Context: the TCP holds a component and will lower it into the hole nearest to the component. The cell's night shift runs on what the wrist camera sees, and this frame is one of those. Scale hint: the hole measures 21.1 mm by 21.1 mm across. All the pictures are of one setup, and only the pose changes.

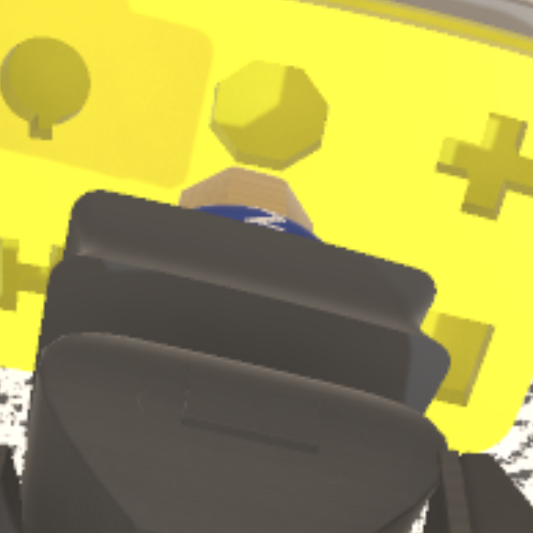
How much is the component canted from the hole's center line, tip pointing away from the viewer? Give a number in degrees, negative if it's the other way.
-5.8

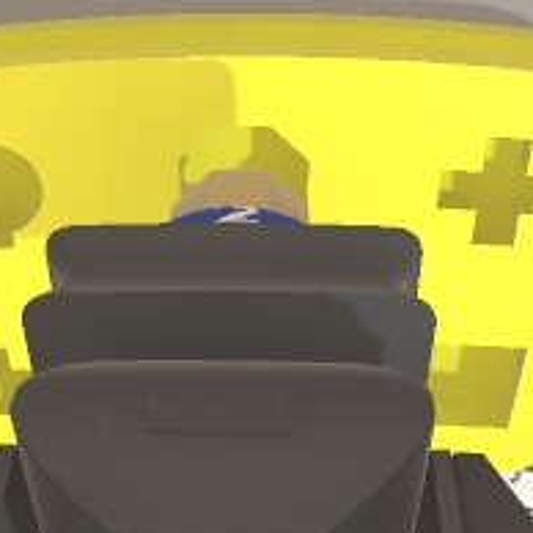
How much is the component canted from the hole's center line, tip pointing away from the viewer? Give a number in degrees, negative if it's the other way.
0.0
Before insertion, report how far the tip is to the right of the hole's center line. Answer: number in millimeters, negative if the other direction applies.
0.0

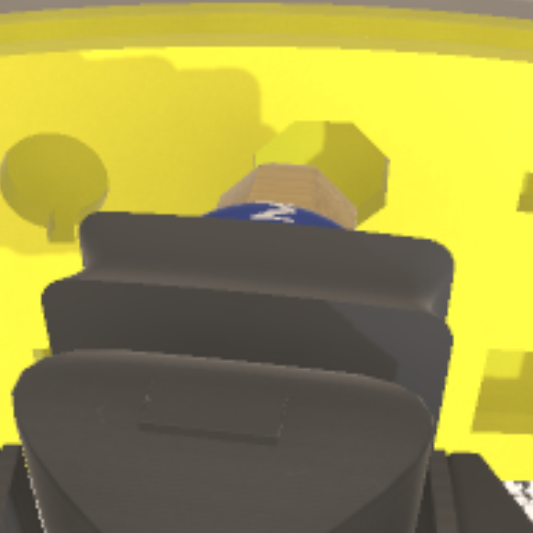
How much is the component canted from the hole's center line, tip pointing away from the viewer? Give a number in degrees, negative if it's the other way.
-0.9
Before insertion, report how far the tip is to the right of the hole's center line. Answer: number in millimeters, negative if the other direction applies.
-4.6

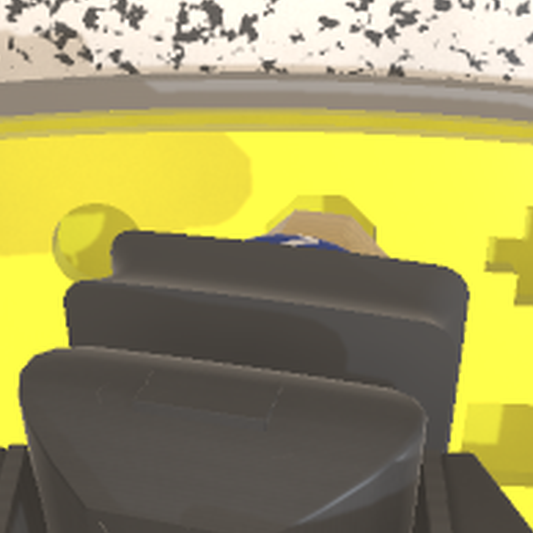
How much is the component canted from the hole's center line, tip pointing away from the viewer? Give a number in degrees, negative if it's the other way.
-3.3
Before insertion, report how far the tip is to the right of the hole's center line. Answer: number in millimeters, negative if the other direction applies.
1.3

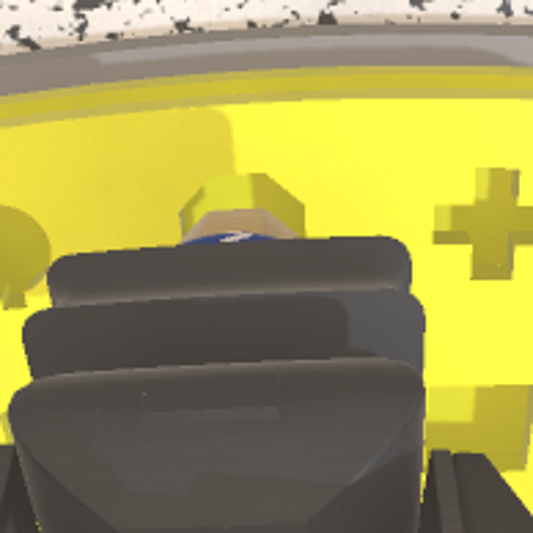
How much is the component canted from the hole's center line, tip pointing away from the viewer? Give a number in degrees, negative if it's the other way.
0.3
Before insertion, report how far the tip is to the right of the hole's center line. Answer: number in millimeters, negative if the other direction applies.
0.2

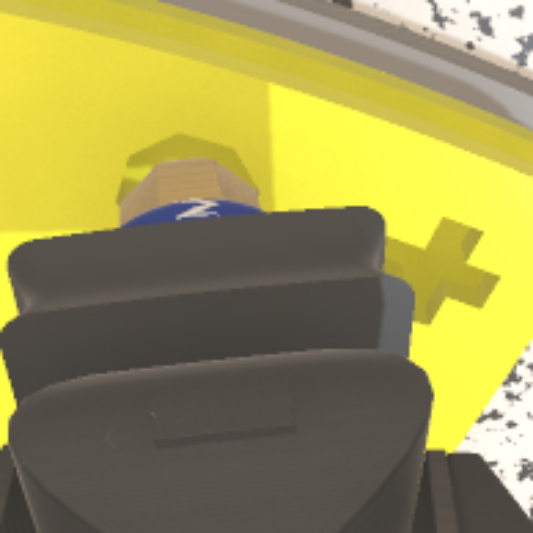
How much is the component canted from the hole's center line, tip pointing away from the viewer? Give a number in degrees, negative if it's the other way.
-0.6
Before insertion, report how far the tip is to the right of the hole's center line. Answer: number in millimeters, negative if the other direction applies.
0.1

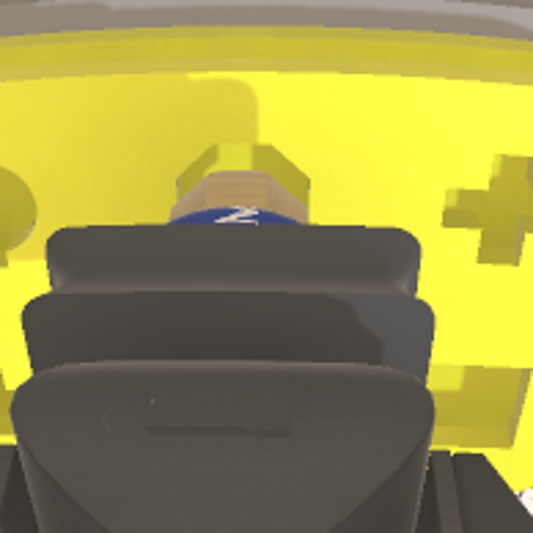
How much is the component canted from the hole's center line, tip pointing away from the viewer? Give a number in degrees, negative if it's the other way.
0.2
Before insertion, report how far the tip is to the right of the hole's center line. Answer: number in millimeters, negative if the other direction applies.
-0.3

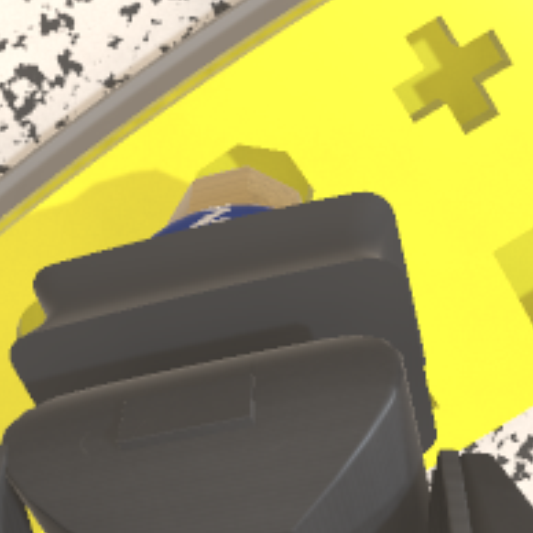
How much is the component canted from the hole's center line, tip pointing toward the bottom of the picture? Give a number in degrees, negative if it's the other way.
-15.2
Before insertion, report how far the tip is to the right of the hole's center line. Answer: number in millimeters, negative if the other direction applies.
-3.3
